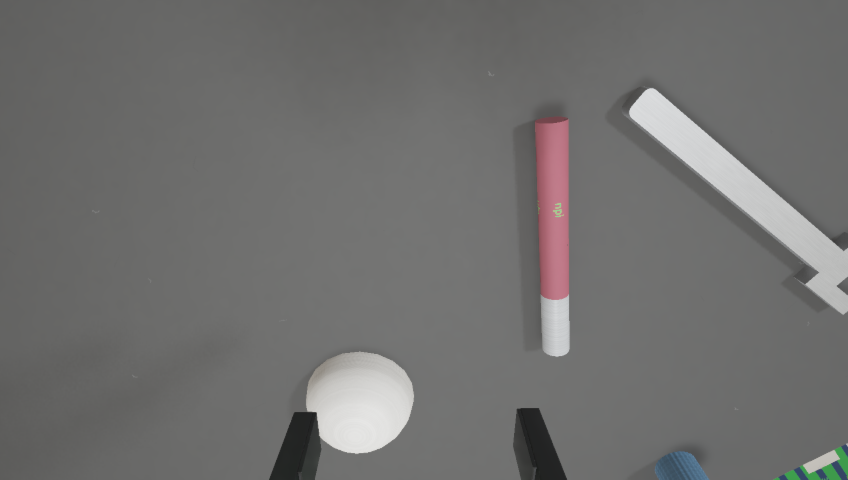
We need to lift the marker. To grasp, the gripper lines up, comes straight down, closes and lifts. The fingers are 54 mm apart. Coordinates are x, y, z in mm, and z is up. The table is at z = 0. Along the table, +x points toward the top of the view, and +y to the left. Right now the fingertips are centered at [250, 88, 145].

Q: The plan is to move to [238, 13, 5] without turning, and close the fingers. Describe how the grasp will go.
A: It's held firmly, and lifts cleanly.

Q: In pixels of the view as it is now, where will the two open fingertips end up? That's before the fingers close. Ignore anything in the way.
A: [499, 249] and [594, 248]

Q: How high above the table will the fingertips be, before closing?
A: 5 mm
